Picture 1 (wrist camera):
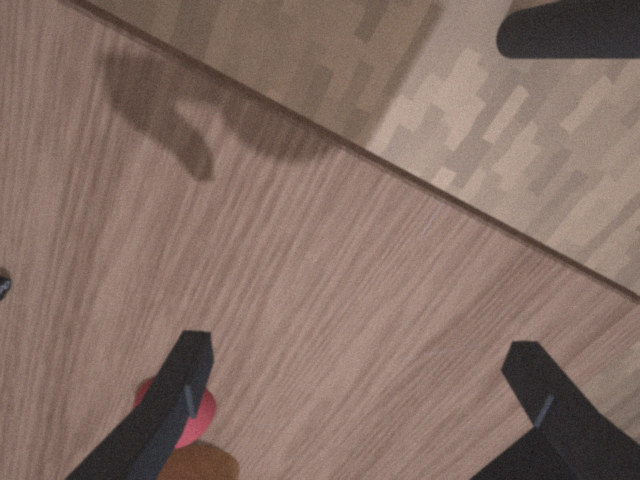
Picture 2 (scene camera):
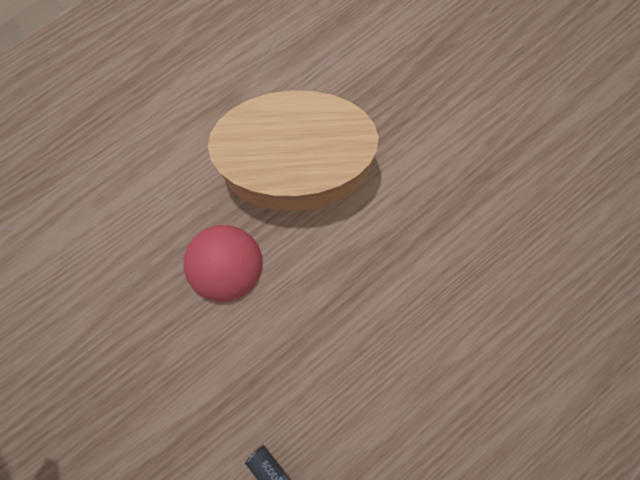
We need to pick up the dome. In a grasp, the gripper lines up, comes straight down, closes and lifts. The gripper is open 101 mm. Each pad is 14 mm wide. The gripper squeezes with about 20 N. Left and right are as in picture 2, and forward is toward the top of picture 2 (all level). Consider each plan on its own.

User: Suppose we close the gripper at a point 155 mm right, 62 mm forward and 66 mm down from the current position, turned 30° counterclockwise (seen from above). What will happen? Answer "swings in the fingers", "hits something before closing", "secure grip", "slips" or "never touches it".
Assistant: slips

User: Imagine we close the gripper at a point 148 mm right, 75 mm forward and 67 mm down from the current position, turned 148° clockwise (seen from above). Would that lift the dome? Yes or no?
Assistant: No

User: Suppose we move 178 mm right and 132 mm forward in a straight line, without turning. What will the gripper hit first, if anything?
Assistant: Nothing

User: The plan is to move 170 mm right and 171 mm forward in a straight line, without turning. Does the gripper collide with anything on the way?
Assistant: No
